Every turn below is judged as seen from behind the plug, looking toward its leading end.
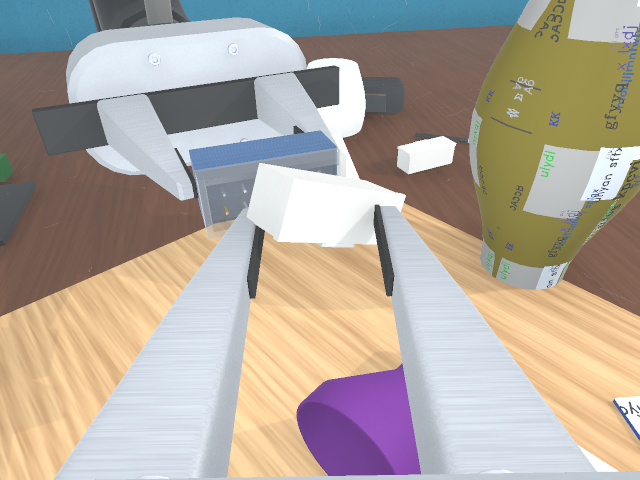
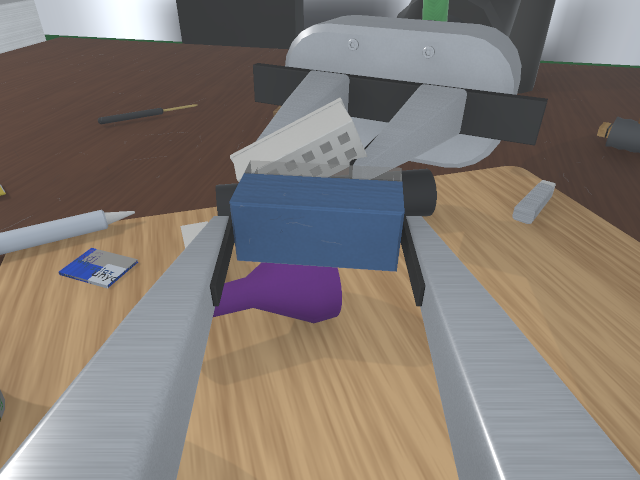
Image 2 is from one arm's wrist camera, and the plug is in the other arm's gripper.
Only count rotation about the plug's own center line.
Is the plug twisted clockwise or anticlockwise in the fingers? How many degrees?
clockwise, 20.9°
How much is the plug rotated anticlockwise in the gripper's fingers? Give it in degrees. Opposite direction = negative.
-20.9
